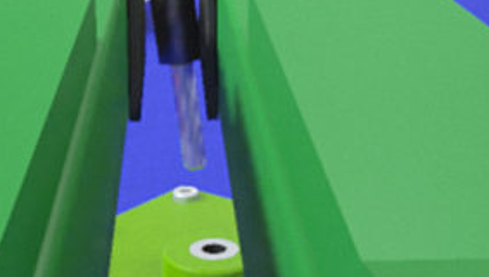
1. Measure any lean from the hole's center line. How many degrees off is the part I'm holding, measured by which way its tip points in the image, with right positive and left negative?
6.9°
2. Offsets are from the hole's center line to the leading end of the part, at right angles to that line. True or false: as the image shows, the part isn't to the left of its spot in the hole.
False
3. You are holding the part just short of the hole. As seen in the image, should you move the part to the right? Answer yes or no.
Yes
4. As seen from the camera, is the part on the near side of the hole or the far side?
far
